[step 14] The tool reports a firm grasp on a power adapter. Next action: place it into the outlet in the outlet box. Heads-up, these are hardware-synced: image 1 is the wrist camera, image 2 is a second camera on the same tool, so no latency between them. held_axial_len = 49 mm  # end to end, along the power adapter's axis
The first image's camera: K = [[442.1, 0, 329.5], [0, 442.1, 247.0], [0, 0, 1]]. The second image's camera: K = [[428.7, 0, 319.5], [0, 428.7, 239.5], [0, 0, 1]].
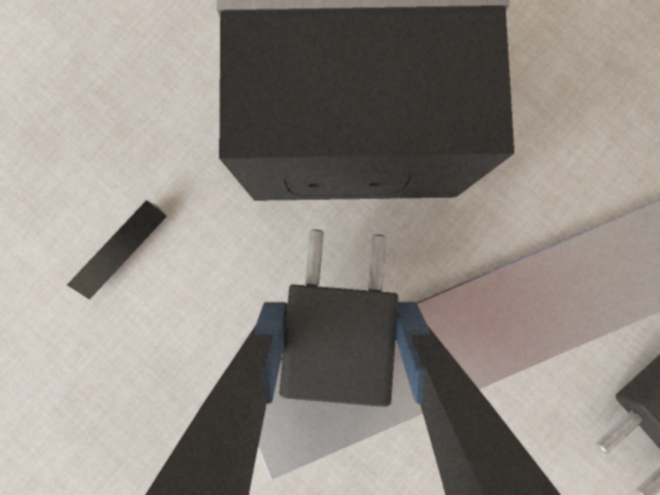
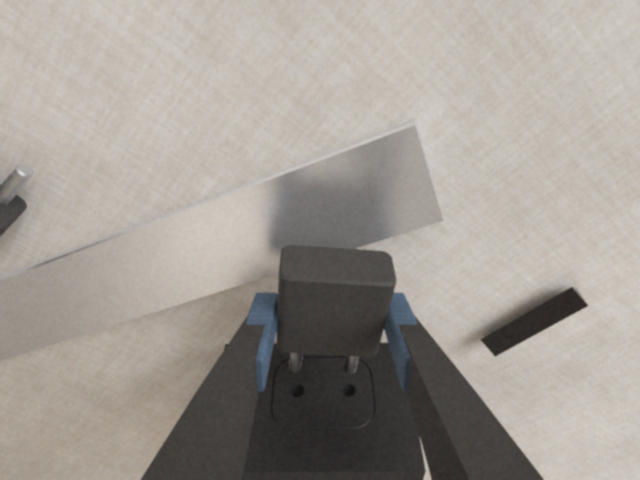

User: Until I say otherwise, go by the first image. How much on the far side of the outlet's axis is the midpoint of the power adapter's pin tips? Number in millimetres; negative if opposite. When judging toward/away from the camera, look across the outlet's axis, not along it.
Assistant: -1.2
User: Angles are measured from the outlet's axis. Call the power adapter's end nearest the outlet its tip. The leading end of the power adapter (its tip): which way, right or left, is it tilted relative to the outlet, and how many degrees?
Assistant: Right, 6°
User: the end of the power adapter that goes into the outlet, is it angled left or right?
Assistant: right
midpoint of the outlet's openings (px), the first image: (346, 184)
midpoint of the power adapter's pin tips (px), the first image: (347, 232)
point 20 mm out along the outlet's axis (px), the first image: (348, 248)
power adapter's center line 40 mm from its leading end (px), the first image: (337, 366)
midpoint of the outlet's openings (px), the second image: (322, 390)
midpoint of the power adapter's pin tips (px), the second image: (322, 368)
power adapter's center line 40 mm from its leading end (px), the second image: (334, 286)
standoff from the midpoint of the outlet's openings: 15.2 mm
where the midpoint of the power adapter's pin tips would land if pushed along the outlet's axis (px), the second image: (323, 393)
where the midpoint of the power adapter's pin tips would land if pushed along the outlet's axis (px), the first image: (346, 183)
